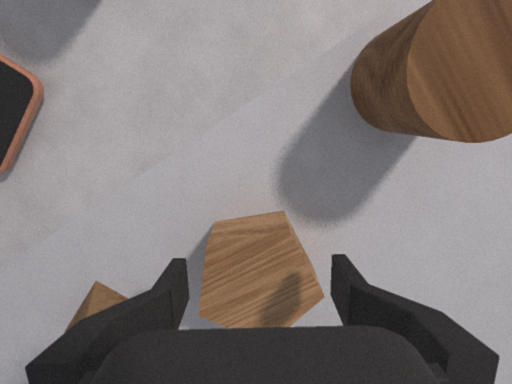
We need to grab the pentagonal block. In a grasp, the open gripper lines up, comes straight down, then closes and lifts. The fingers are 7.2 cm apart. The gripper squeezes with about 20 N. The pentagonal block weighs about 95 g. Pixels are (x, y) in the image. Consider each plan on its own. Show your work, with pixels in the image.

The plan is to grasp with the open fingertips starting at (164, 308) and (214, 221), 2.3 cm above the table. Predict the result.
Way in: clear.
The fingers overlap it by 1.6 cm from their tips.
They meet a corner or a slope.
That's too steep for friction to hold.
Answer: It slips out as the fingers close.

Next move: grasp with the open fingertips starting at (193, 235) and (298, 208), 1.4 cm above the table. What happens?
Way in: clear.
The fingers overlap it by 2.4 cm from their tips.
Width at the pads: 5.5 cm
Once gripped, the pads press on it about 20° from head-on.
Weight: about 95 g
Center of mass: (257, 272), 3.1 cm horizontally from the middle of where it's gripped
The pads can hold that.
Answer: It's held firmly, and lifts cleanly.

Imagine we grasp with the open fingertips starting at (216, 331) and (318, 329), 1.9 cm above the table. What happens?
Way in: clear.
The fingers overlap it by 2.0 cm from their tips.
They meet a corner or a slope.
That's too steep for friction to hold.
Answer: It slips out as the fingers close.
